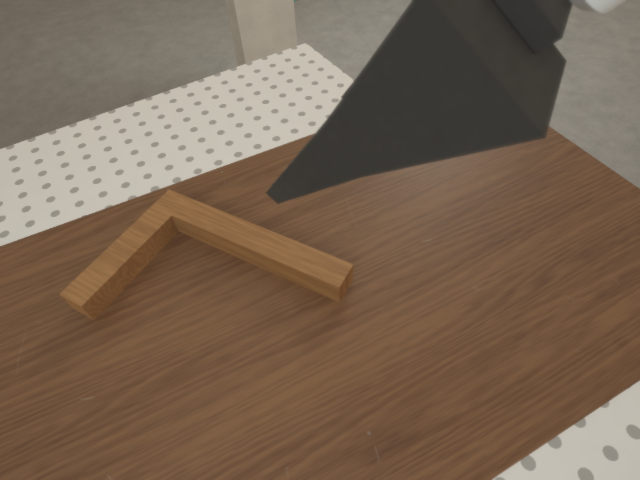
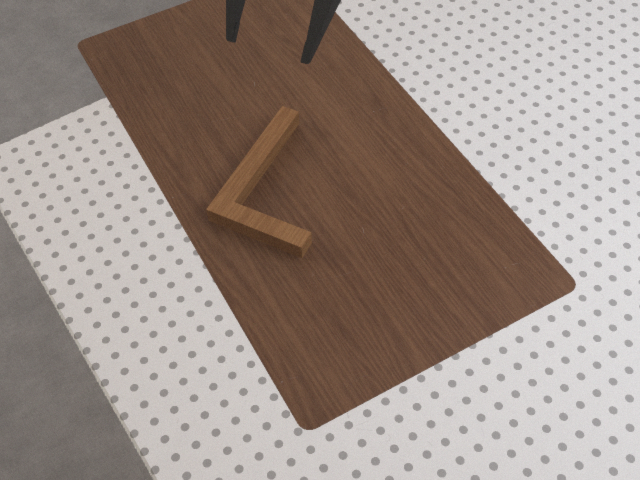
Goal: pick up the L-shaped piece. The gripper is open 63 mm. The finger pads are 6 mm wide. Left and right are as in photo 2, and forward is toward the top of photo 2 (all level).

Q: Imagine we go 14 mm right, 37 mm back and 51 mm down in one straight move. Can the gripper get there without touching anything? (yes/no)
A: yes
